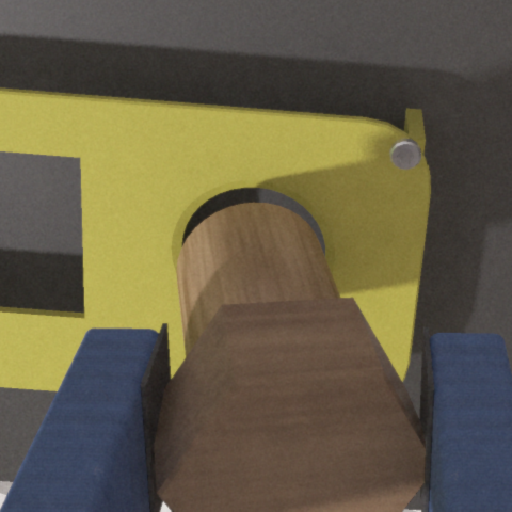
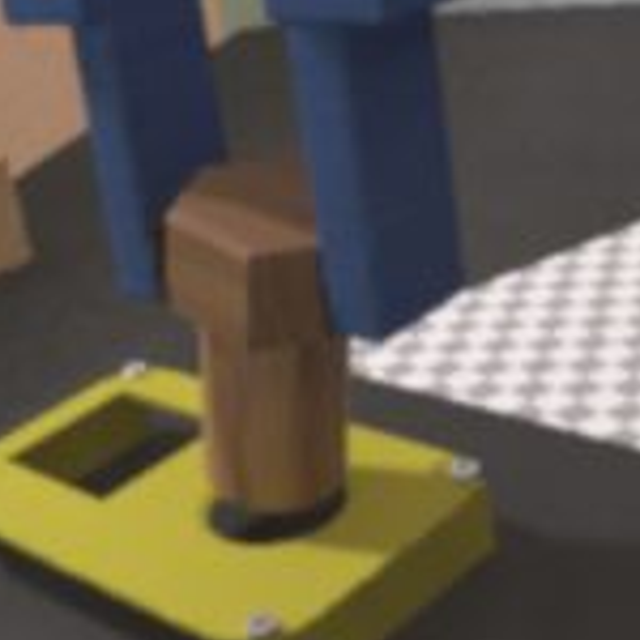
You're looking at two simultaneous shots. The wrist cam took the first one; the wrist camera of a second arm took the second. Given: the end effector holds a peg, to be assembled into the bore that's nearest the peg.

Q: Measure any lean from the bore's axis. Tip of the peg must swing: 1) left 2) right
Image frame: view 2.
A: 2
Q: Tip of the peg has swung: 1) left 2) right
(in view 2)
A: 1
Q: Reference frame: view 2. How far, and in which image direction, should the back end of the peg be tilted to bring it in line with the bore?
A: 10° to the left
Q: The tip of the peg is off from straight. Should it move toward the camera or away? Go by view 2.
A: toward
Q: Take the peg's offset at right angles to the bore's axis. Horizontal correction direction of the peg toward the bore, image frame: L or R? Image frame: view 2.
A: L
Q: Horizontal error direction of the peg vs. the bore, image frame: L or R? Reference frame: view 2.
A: R
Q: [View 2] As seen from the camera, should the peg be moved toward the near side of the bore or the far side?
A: near
